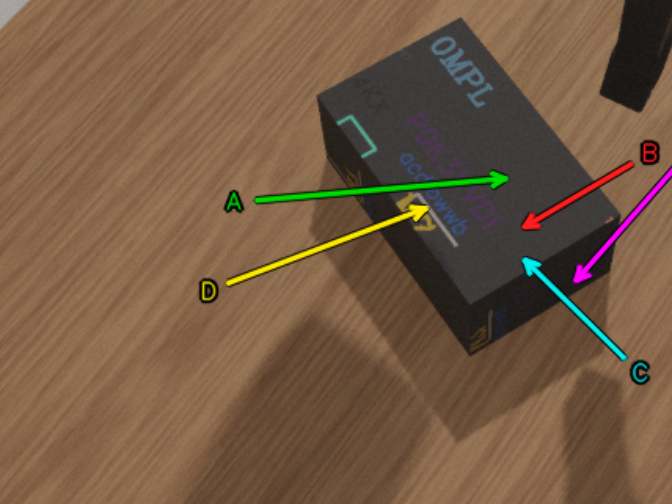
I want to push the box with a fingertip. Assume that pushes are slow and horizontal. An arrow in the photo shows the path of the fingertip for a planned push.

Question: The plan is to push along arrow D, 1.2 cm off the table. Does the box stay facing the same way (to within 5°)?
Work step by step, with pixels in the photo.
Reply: The push goes from (228, 283) to (425, 208).
In the photo, it goes mostly right.
The center of mass is at (465, 184). Projected to the push's height, it's at (465, 192).
The push's line passes through the center of mass.
Pushing right, through the center of mass, slides it with almost no turn.
Answer: Yes.
